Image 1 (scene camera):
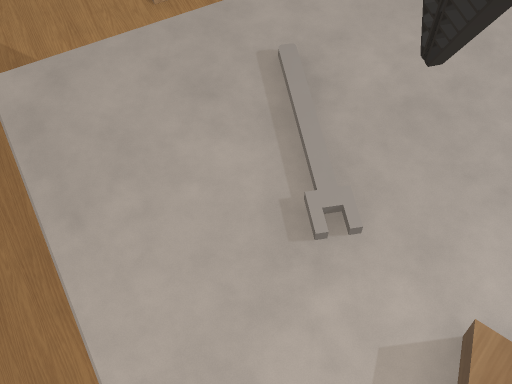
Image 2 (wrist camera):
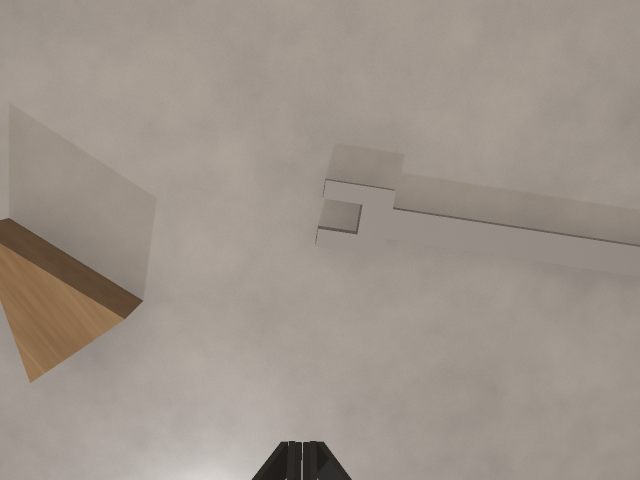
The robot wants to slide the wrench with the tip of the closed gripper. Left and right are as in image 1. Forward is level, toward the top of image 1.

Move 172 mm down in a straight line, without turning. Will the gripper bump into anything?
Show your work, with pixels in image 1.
Path of the gripper's tip: (431, 59) to (379, 222)
Height above the table: 194 mm to 21 mm
Nothing is in the way.
Answer: No
